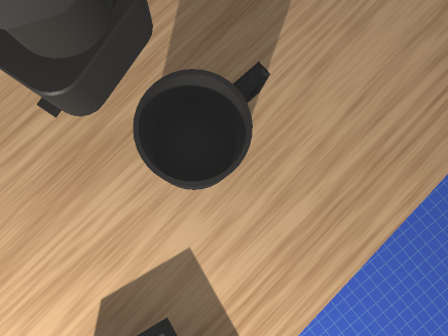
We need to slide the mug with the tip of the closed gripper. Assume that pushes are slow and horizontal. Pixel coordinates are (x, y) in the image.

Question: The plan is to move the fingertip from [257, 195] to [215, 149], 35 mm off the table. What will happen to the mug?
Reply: It slides along with almost no turn.
